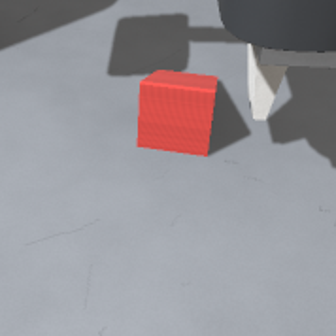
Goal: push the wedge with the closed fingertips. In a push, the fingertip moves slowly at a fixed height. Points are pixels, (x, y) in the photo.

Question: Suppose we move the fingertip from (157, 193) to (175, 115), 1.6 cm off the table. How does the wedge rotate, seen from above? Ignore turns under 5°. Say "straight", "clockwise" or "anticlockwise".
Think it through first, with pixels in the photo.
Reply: In the photo, it goes mostly up.
The center of mass is at (179, 101). Projected to the push's height, it's at (180, 91).
The push's line passes through the center of mass.
Pushing up, through the center of mass, slides it with almost no turn.
Answer: straight
